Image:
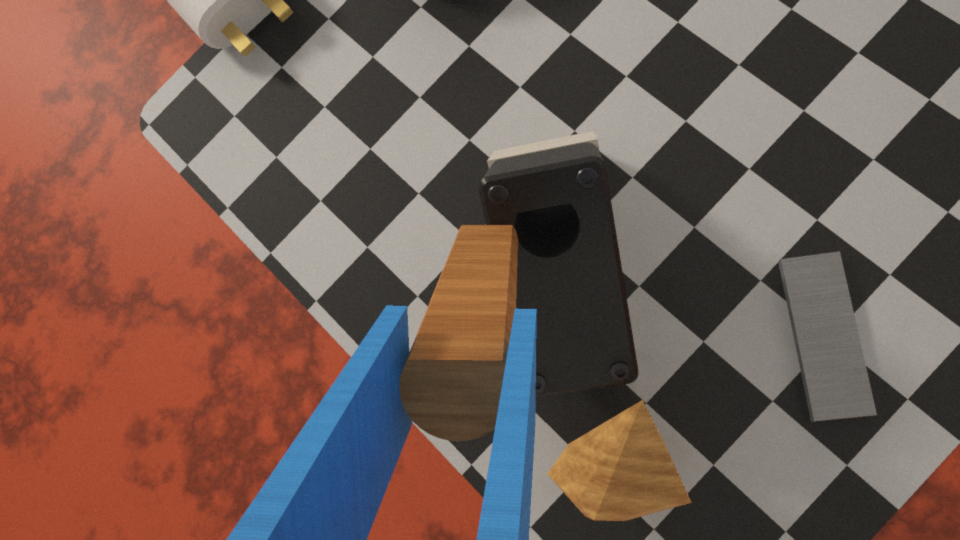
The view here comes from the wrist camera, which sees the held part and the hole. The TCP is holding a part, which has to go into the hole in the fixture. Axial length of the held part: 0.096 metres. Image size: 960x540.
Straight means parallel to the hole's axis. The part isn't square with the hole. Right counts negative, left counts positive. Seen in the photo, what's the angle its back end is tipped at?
-3°
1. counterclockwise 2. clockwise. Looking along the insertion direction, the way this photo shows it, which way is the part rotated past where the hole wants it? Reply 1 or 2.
2
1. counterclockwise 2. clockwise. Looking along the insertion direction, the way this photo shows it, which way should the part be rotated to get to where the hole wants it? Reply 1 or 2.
1
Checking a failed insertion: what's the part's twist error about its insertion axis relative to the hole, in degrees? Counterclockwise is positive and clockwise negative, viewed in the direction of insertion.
-11°
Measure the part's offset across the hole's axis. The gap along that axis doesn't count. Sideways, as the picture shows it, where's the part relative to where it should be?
Too far left
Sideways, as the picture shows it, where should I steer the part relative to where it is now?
Further right
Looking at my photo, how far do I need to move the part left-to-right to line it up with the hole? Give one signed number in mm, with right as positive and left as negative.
+16.9 mm
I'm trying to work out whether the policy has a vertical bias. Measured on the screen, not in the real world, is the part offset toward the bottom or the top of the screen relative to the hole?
Bottom
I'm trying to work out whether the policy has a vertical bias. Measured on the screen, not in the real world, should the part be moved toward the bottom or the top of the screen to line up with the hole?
Top
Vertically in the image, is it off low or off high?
Low
